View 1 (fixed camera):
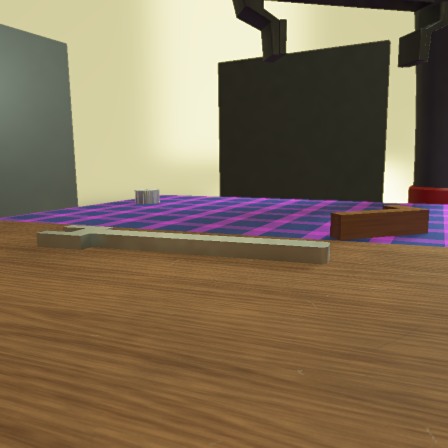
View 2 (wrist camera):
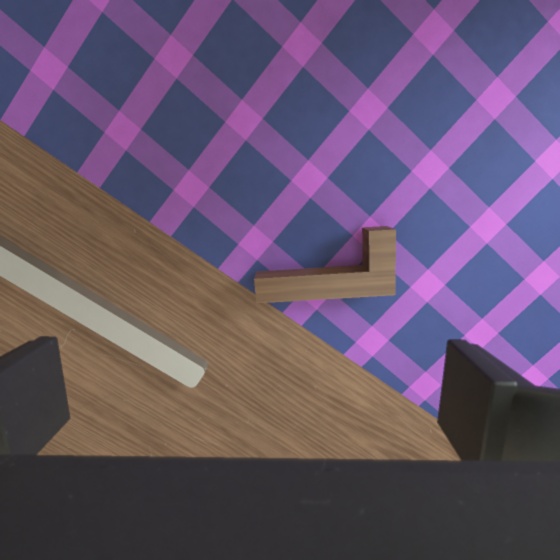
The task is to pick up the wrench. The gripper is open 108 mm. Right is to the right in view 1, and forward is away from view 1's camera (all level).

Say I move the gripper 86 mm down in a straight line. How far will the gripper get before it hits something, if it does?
All the way
